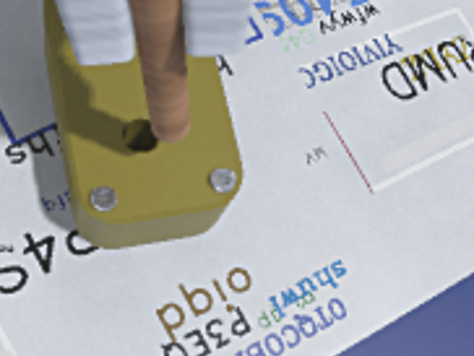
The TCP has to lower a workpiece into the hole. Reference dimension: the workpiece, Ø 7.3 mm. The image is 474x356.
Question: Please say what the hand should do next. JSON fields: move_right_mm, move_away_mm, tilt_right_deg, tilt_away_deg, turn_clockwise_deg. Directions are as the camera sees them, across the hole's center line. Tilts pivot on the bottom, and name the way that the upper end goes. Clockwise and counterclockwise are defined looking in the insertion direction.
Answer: {"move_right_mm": -5.0, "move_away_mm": 3.8, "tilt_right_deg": 11, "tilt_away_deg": 1, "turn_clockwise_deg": 0}
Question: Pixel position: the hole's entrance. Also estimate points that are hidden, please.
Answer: [141, 134]
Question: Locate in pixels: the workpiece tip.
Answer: [170, 125]
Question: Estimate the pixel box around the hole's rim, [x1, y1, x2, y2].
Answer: [122, 117, 159, 151]
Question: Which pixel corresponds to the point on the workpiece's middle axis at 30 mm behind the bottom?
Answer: [160, 41]
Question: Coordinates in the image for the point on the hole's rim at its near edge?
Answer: [136, 150]
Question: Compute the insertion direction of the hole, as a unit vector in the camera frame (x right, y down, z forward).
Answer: [-0.16, 0.10, 0.98]
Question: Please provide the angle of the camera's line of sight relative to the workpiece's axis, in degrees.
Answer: 25°
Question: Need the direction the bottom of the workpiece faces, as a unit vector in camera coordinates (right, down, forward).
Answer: [0.02, 0.13, 0.99]
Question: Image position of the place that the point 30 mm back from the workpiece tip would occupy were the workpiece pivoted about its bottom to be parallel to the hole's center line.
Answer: [197, 48]
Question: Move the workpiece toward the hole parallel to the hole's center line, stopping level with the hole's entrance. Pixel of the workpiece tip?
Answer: [159, 157]
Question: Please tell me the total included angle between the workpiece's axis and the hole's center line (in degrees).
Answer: 11°
